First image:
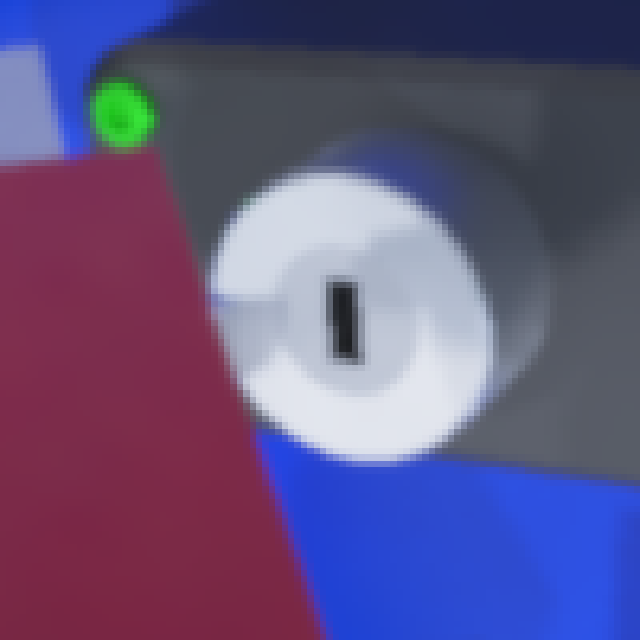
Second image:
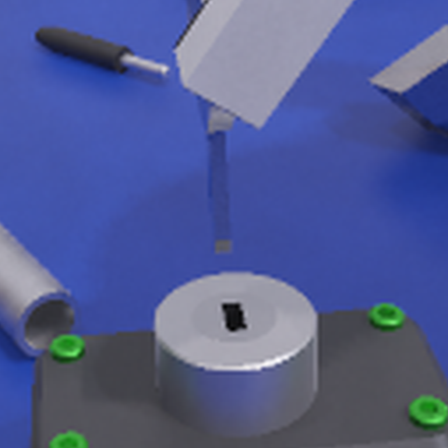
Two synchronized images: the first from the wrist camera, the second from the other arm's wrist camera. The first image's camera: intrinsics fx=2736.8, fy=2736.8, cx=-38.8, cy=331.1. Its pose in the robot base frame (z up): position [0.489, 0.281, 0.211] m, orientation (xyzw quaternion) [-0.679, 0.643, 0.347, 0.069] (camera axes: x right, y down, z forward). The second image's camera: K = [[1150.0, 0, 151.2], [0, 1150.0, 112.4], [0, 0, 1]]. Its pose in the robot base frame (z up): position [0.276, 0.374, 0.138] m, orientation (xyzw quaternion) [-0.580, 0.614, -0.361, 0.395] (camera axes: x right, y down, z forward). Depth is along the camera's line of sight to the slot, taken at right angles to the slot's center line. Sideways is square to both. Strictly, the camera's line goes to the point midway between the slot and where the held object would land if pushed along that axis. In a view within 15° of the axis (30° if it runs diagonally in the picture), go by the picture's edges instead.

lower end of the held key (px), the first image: (274, 309)
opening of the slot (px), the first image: (344, 321)
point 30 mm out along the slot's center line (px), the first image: (138, 479)
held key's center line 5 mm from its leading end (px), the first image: (239, 329)
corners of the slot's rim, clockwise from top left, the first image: (324, 277), (358, 280), (364, 364), (330, 360)
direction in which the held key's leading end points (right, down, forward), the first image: [0.57, -0.28, 0.77]
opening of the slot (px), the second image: (234, 317)
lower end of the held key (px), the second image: (221, 249)
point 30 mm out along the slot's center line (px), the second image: (225, 125)
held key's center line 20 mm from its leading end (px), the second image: (213, 116)
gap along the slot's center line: 8.7 mm
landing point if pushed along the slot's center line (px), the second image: (224, 301)
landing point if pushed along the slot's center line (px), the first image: (330, 268)
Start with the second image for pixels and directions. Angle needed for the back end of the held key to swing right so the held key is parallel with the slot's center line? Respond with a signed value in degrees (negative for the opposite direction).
1
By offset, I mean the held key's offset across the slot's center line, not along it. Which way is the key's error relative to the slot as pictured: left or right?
Left
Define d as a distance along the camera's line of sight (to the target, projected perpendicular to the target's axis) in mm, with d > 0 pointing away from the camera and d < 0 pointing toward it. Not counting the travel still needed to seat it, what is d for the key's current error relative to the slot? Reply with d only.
3.9
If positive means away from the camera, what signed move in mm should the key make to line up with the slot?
-3.9 mm
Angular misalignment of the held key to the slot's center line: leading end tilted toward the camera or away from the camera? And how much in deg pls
toward, 4 degrees
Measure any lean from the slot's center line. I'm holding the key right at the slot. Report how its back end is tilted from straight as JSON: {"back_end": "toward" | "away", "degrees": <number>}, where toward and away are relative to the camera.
{"back_end": "away", "degrees": 4}
